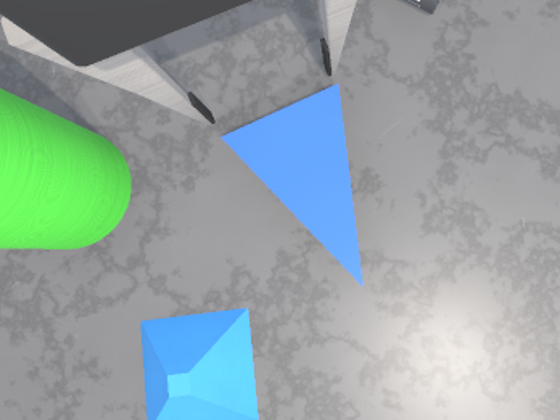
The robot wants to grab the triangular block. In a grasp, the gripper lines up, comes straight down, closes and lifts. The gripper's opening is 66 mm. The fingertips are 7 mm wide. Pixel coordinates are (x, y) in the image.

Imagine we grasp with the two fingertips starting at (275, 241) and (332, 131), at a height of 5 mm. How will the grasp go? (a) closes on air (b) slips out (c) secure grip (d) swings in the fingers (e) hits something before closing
e
